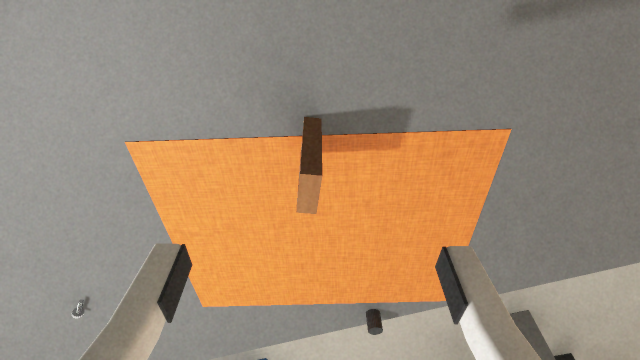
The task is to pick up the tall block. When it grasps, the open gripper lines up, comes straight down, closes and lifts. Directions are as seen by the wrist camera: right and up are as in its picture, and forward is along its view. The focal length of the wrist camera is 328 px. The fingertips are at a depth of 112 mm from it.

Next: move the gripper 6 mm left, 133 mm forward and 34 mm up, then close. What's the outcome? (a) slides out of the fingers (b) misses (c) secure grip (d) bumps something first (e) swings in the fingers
c

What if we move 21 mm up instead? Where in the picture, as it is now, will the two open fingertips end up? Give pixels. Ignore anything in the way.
(189, 194) and (438, 196)

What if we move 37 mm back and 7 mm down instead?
(123, 322) and (496, 324)
